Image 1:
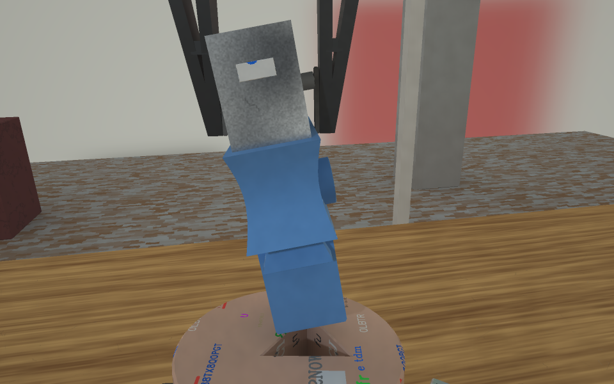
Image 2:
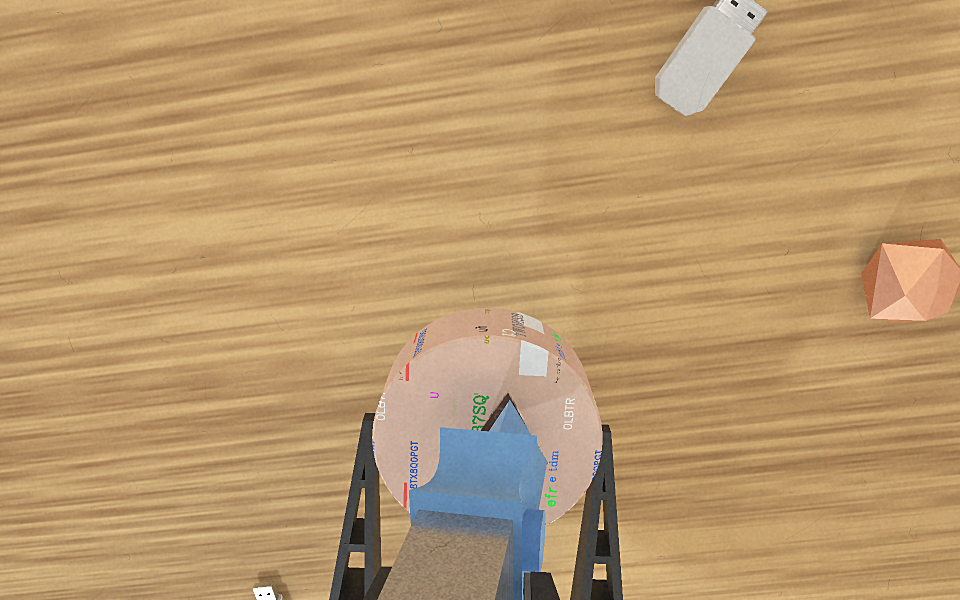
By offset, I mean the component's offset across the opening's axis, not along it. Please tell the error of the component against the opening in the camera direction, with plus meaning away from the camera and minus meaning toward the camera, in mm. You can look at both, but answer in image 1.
+3.6 mm

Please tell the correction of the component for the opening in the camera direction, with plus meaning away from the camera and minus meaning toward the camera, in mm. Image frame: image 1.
-3.6 mm

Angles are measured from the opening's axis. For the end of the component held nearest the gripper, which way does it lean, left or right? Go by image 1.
left

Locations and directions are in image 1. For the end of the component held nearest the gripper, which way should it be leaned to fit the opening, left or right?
right

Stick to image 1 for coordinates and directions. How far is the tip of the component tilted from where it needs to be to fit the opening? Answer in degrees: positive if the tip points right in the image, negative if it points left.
+10°

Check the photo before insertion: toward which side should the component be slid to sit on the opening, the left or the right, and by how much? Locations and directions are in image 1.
The left, 1.1 mm

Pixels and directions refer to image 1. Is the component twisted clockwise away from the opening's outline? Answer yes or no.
No

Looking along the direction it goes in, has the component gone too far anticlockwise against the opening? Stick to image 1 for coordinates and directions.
Yes

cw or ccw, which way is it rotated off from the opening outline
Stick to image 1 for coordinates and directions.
ccw

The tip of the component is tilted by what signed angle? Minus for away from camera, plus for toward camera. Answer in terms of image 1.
-2°
